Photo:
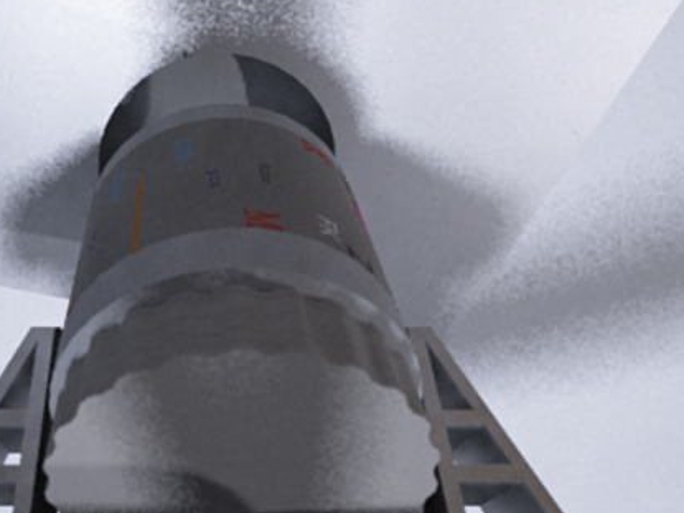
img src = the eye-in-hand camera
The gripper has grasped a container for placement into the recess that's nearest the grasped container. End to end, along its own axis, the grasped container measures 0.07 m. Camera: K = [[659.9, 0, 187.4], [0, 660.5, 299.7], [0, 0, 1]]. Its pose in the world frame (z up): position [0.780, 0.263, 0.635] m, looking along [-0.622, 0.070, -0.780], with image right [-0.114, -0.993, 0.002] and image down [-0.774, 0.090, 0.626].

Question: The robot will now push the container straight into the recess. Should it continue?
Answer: Yes. It's lined up and straight, so slide it straight in.

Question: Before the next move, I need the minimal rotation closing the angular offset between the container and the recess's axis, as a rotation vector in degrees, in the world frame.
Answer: [0, 0, 0]

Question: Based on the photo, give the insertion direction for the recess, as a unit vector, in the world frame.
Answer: [0.00, 0.00, -1.00]

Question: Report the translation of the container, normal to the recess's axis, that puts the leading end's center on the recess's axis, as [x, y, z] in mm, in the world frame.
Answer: [-0.6, 0.1, 0.0]
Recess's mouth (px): (216, 173)
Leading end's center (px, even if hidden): (220, 225)
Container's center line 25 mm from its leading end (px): (225, 293)
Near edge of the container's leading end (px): (212, 110)
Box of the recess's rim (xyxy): [98, 54, 335, 268]
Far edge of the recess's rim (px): (223, 268)
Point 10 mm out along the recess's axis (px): (217, 192)
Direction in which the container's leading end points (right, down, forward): [0.00, -0.63, 0.78]
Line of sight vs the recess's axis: 28.0°
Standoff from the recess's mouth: 2.56 cm
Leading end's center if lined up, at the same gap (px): (220, 227)
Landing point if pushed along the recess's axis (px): (216, 171)
